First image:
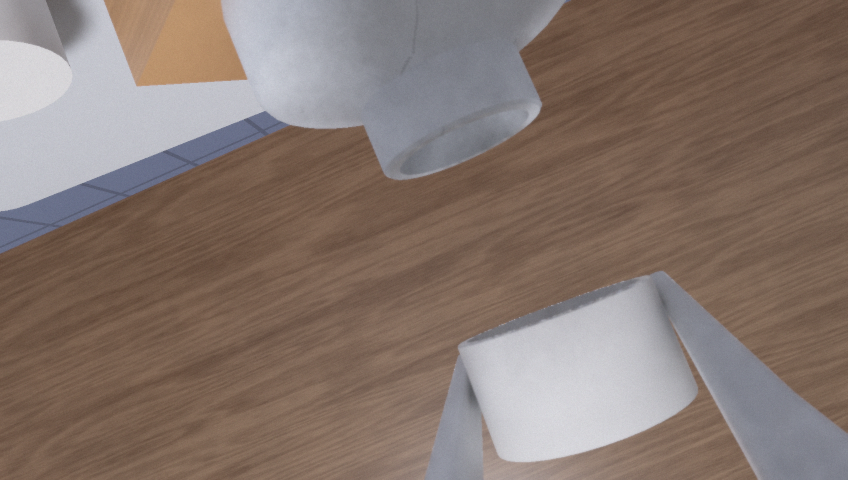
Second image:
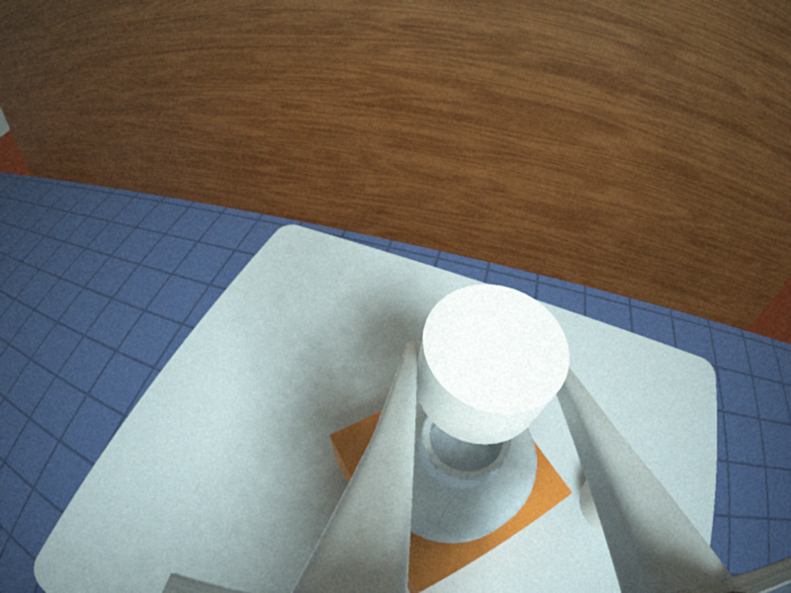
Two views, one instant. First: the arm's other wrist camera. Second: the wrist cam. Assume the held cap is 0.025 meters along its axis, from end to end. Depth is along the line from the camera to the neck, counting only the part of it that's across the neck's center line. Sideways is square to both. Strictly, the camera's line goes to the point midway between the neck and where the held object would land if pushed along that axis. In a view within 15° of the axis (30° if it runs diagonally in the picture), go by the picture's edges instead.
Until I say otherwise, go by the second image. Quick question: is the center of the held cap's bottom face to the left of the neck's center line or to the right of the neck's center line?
left

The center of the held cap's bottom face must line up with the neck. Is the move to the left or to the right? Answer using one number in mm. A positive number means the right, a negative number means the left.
3

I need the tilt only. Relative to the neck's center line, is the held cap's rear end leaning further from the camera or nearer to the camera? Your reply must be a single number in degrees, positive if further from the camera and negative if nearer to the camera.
-1

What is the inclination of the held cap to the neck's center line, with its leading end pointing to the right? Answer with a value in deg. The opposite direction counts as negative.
-2

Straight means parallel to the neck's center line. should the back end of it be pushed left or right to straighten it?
left

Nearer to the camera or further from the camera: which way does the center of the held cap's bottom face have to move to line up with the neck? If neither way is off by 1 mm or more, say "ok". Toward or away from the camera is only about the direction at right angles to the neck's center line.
nearer

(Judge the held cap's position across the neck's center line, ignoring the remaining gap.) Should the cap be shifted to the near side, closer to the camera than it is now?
Yes
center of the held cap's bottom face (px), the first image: [551, 310]
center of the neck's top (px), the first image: [464, 144]
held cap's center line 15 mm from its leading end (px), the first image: [576, 375]
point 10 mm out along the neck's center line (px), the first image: [481, 184]
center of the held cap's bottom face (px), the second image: [480, 382]
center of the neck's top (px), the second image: [467, 436]
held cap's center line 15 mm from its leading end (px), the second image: [490, 360]
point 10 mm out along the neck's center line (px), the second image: [471, 427]
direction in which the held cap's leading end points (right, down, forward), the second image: [-0.04, 0.62, 0.78]
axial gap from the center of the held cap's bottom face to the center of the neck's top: 42 mm
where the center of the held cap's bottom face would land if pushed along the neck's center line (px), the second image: [461, 429]
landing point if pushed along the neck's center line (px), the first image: [476, 141]
